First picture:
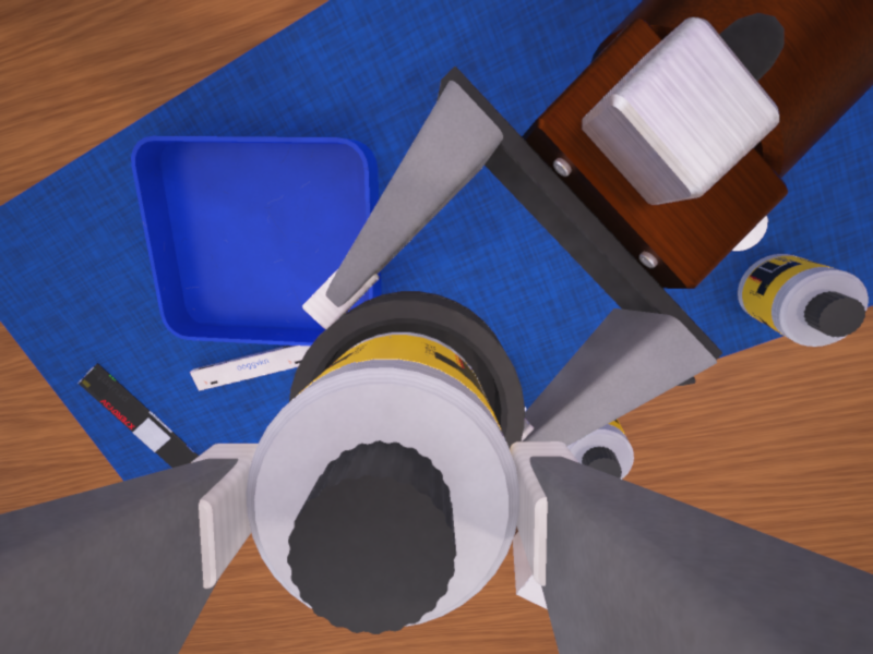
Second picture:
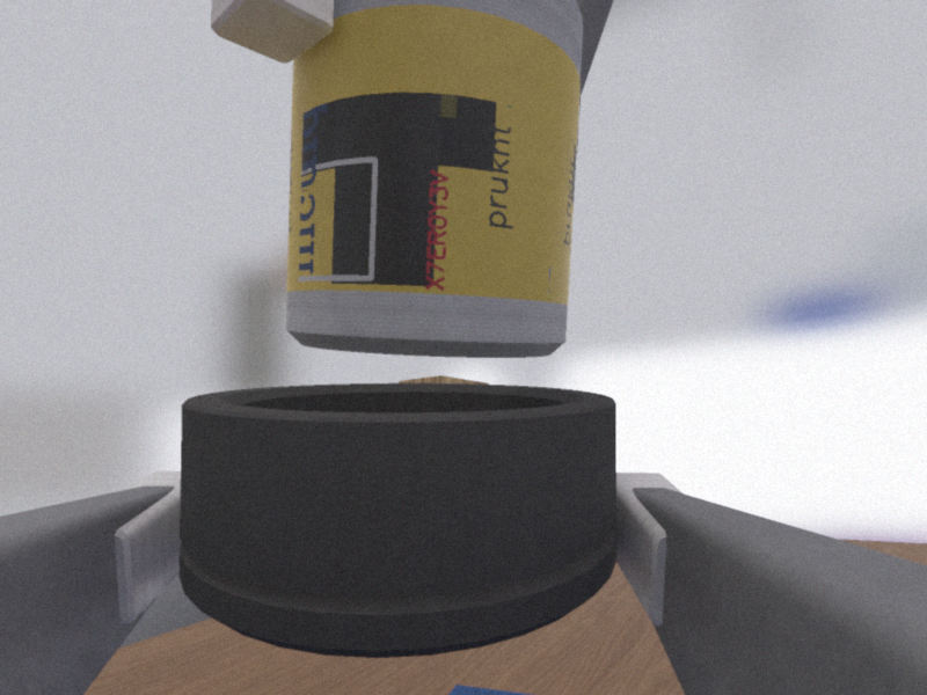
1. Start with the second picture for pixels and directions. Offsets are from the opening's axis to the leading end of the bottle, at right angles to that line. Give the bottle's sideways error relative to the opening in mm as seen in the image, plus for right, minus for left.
+2.9 mm

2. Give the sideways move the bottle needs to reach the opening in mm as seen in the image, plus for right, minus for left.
-2.9 mm

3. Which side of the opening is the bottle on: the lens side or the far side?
the lens side

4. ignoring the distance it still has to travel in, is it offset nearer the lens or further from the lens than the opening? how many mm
nearer the lens, 2.8 mm

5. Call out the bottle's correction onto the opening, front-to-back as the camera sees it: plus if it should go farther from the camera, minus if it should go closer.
+2.8 mm

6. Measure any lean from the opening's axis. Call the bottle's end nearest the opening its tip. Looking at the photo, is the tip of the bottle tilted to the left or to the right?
To the left.

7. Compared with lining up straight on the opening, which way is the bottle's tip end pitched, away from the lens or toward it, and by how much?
Away from the lens, 4°

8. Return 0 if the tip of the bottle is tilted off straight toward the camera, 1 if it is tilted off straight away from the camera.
1
